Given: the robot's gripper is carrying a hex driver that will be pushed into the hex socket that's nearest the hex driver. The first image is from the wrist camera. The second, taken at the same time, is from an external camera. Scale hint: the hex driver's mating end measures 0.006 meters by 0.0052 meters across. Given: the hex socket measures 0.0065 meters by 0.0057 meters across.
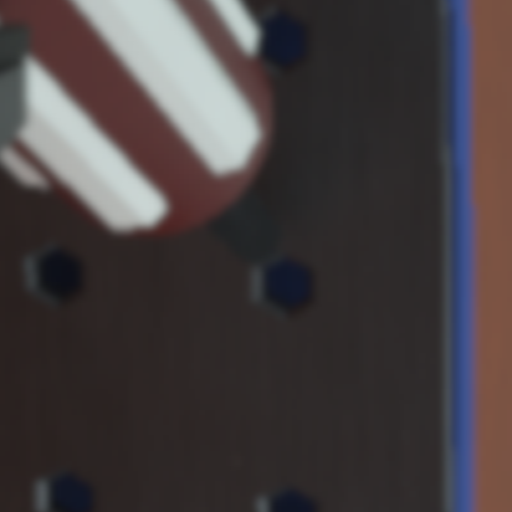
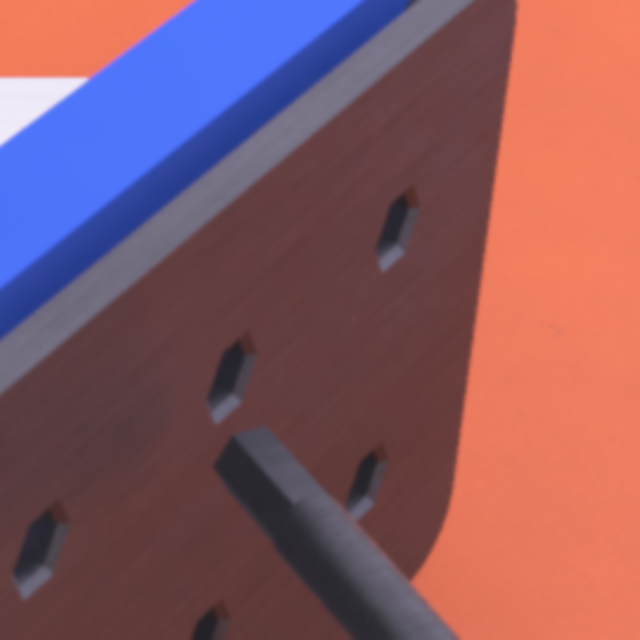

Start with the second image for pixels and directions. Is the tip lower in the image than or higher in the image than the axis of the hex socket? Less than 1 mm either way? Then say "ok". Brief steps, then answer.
Tip at (243,455), hex socket at (232,377)
Gap along the axis ≈ 5.0 mm
Pushed straight in, it lands at (188,432)
Its miss has a component of 67.0 px toward the bottom of the picture
Scale that way ≈ 12.68 px/mm
Offset = 67.0 / 12.68 = 5.3 mm
Answer: Lower

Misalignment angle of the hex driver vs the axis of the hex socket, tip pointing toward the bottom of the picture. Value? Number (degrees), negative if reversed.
-18

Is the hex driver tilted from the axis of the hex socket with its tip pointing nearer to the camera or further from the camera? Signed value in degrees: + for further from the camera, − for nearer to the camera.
24

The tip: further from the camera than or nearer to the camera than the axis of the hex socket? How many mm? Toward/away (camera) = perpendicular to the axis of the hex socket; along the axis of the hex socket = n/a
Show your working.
The second image: tip at (243,455), hex socket at (232,377)
The first image: tip at (257,241), hex socket at (284,286)
Let g be the gap along the axis, d the offset away from the second image's camera, and s the offset downward in the second image
s ≈ 5.3 mm
In the second image it looks 3.1 mm out along the axis: 0.93 g + 0.38 d = 3.1
In the first image it looks -1.8 mm out along the axis: 0.36 g + 0.93 d + 0.02 s = -1.8
Solving: g = 5.0 mm, d = -4.0 mm
Answer: Nearer, 4.0 mm

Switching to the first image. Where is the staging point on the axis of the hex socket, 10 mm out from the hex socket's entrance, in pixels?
(262,311)

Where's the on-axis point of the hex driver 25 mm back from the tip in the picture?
(199,173)

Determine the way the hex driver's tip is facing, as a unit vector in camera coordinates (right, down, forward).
[0.27, 0.45, 0.86]

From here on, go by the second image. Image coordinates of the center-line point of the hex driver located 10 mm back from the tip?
(307,527)

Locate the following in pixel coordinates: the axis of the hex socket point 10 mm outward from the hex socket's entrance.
(340,422)

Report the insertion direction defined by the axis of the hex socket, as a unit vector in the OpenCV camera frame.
[-0.86, -0.31, 0.41]

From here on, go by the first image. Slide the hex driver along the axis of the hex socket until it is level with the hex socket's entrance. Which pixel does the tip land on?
(268,230)
